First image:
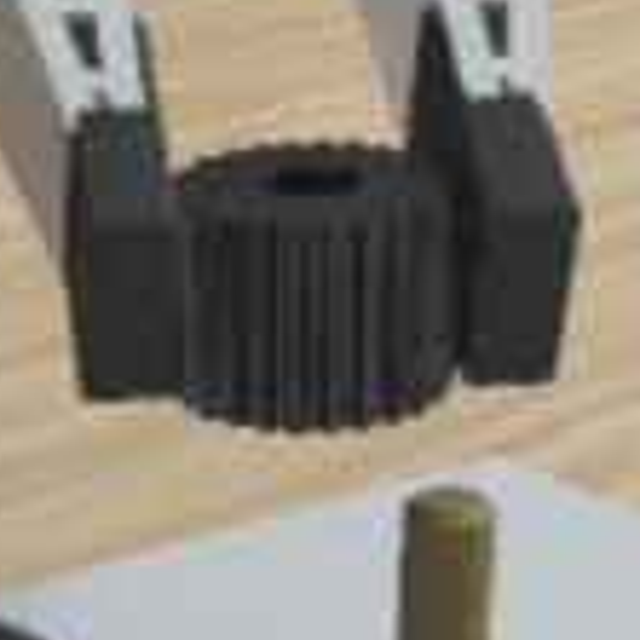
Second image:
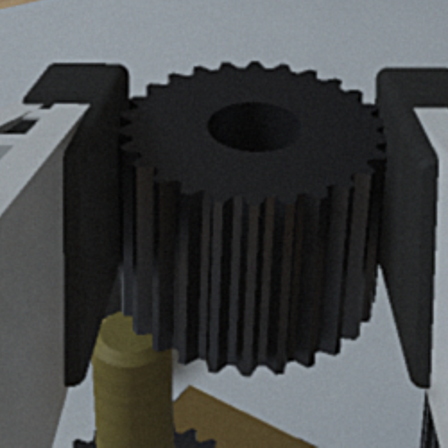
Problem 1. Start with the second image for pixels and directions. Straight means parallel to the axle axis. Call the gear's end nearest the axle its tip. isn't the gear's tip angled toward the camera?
yes
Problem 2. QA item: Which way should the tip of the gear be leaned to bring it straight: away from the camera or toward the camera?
The tip should be leaned 1.7° away from the camera.
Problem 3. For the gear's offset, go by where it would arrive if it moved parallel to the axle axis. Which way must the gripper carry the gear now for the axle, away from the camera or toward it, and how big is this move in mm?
Away from the camera, 5.6 mm.
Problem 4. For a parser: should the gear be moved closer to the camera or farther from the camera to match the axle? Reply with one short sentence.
It should be moved farther from the camera.
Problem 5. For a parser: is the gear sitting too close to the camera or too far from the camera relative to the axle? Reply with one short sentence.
It is too close to the camera.
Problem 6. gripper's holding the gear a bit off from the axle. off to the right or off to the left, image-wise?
to the right
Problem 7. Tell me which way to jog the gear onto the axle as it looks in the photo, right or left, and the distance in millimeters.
Left, 12.9 millimeters
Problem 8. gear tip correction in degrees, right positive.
1.6
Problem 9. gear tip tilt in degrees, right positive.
-1.6
